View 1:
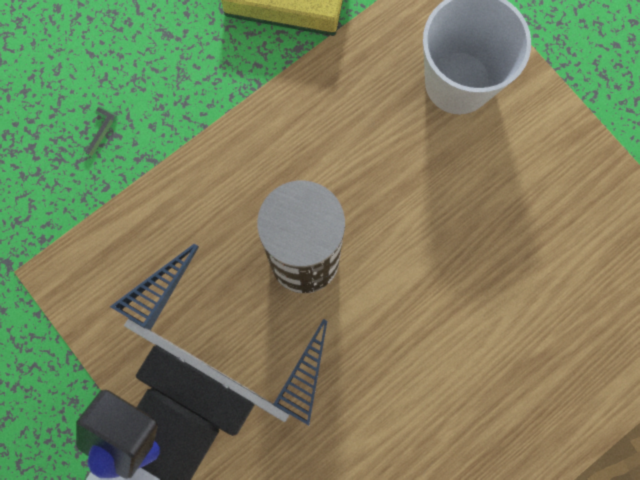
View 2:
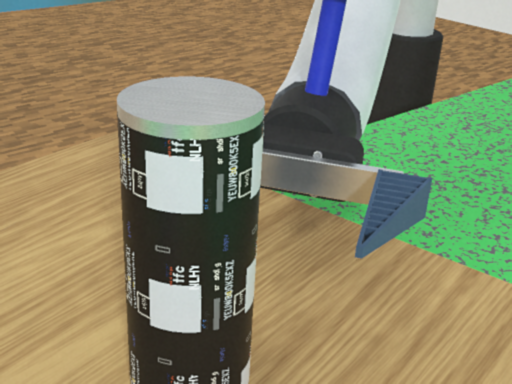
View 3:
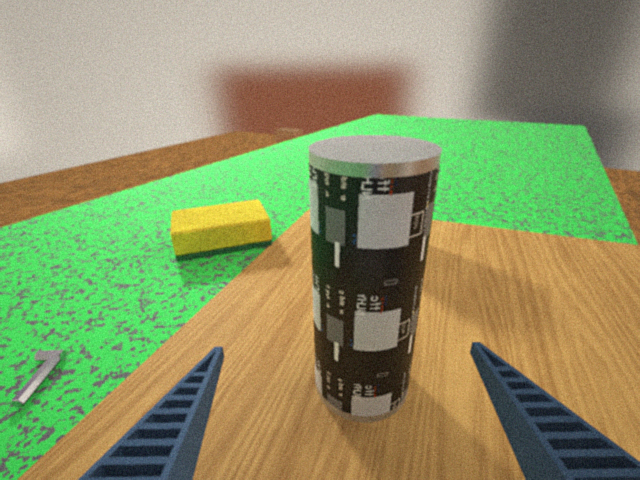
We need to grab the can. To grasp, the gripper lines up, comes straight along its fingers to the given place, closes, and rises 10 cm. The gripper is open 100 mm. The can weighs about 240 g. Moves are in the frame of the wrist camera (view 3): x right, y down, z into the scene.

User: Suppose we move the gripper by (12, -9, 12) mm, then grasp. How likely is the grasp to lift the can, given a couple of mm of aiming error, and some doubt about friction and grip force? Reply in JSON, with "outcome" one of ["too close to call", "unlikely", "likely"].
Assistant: {"outcome": "unlikely"}

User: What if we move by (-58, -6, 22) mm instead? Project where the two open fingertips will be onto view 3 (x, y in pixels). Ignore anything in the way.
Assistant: (112, 323) and (325, 319)

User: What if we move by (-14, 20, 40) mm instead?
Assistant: (218, 366) and (410, 362)

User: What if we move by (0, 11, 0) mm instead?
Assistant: (223, 379) and (470, 375)

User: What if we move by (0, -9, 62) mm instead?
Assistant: (253, 302) and (425, 298)
